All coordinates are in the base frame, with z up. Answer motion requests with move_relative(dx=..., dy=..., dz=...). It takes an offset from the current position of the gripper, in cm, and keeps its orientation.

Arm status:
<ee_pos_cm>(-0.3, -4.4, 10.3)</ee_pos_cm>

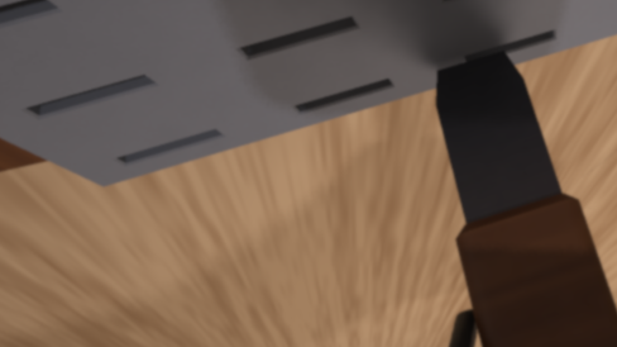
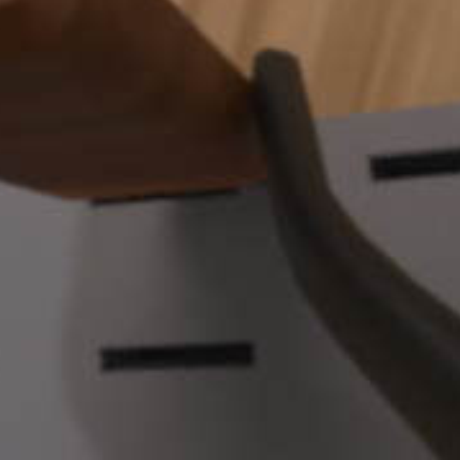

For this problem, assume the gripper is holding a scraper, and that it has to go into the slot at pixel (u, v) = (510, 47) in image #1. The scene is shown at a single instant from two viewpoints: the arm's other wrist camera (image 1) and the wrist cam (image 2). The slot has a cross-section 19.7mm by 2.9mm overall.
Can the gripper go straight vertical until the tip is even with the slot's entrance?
move_relative(dx=0.0, dy=0.0, dz=-0.1)
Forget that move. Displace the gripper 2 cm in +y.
move_relative(dx=0.0, dy=2.0, dz=0.0)
